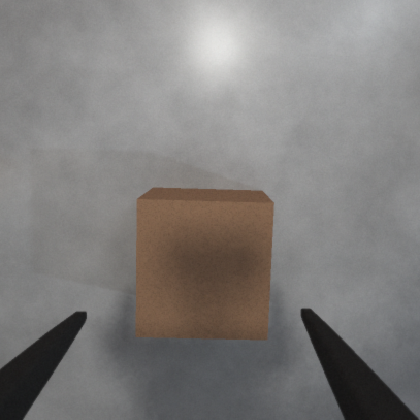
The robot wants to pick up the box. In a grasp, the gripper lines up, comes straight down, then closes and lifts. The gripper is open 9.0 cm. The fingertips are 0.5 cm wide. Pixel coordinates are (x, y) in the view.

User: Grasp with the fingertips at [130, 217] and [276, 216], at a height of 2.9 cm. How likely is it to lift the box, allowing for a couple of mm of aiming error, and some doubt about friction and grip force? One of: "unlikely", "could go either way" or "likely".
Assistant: likely
